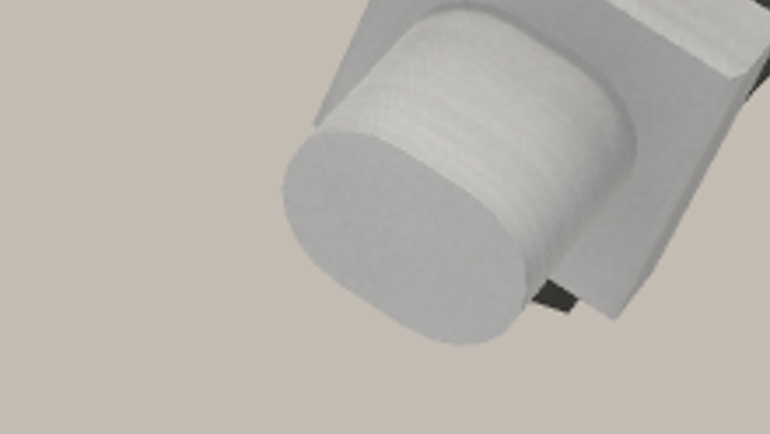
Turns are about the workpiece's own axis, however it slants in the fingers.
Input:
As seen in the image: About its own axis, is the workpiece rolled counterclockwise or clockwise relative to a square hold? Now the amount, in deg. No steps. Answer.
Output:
Clockwise, 16°
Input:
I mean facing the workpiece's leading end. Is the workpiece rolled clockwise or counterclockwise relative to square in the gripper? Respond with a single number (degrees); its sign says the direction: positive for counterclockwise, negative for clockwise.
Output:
-16
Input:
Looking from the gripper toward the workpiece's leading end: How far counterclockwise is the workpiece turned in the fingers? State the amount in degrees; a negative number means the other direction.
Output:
16
